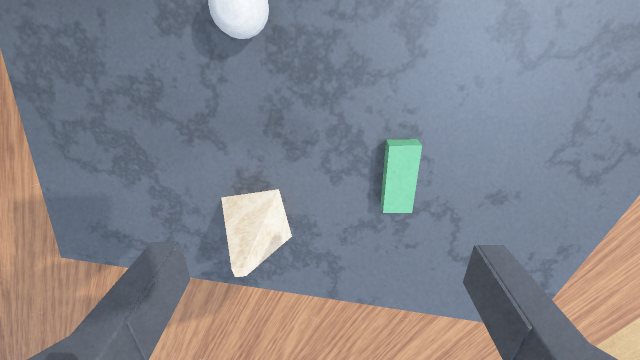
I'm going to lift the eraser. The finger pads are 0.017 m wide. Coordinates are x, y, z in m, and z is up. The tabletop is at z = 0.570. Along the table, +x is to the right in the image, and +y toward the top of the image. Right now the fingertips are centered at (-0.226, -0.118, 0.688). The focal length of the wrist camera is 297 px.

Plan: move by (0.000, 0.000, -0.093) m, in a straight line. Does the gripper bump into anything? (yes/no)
no

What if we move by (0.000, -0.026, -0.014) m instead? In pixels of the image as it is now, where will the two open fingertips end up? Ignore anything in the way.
(212, 283) and (439, 285)

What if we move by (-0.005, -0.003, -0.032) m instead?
(206, 214) and (425, 216)

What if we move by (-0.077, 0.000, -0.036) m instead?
(53, 203) and (264, 204)

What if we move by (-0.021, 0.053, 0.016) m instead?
(7, 131) and (455, 131)
